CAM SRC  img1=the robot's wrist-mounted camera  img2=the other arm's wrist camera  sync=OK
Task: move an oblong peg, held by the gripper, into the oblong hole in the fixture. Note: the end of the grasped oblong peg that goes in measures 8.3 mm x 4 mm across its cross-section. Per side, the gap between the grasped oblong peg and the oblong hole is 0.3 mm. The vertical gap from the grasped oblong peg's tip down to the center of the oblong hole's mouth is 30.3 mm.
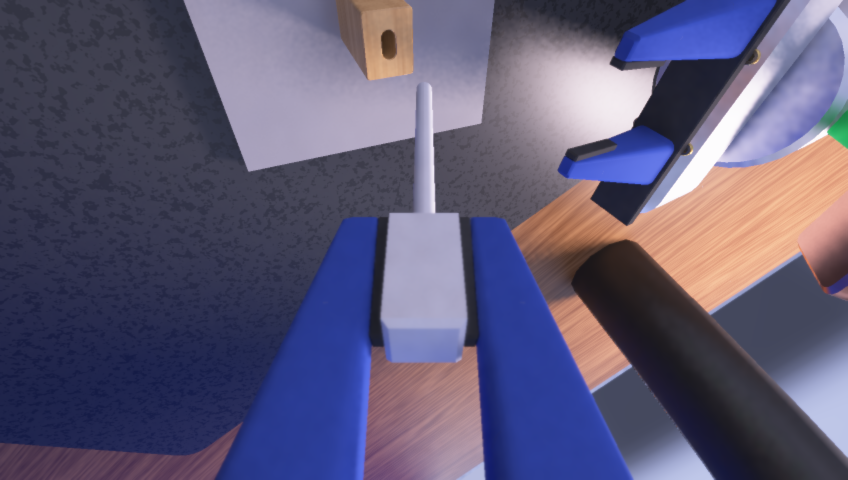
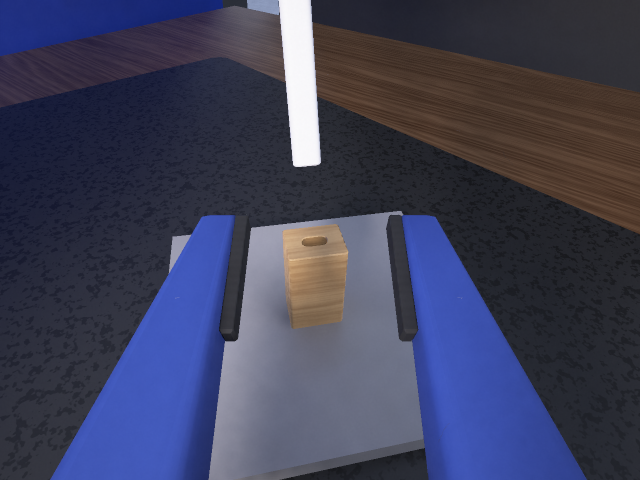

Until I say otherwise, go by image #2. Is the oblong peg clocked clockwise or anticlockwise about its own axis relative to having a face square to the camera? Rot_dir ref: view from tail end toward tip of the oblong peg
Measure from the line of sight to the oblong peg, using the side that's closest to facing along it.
Anticlockwise
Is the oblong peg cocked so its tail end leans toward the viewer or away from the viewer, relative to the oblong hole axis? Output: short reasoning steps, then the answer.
If it were straight, the oblong peg would be seen about 59° from end-on
It's seen about 80° from end-on
Its tail end leans 80 - 59 = 21° away from the viewer, so its tip points toward the viewer
=> Away
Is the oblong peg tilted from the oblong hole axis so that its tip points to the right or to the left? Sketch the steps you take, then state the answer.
Tip at [307, 165]
30 mm back along its center line: [298, 53]
If it were straight, that would be at [307, 58]
The difference has a component of 9.2 px to the left
At about 3.89 px/mm, that's 9.2 / 3.89 = 2.4 mm
Its tail end leans asin(2.4 / 30) = 5° that way, so its tip points to the right
=> Right
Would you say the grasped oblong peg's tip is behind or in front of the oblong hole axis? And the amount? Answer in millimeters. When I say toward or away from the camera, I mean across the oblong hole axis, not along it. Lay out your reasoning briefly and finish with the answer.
Image #2: tip at [307, 165], oblong hole at [314, 240]
Image #1: tip at [424, 96], oblong hole at [388, 45]
Let g be the gap along the axis, d the offset away from image #2's camera, and s the offset to the right in image #2
s ≈ -2.5 mm
In image #2 it looks 22.3 mm out along the axis: 0.75 g + 0.66 d + 0.01 s = 22.3
In image #1 it looks 15.2 mm out along the axis: 0.44 g - 0.66 d - 0.61 s = 15.2
Solving: g = 30.3 mm, d = -0.6 mm
=> 0.6 mm in front
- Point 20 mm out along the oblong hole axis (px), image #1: [410, 71]
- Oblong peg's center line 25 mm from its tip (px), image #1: [424, 149]
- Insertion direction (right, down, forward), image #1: [-0.36, -0.67, 0.65]
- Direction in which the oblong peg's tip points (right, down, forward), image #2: [0.07, 0.93, 0.35]
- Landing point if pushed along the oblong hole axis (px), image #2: [307, 242]
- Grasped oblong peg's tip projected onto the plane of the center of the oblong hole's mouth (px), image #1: [389, 53]
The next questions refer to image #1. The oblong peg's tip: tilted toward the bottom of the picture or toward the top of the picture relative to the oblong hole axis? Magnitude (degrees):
1° up
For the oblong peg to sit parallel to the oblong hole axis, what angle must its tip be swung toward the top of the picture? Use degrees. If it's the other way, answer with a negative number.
-1
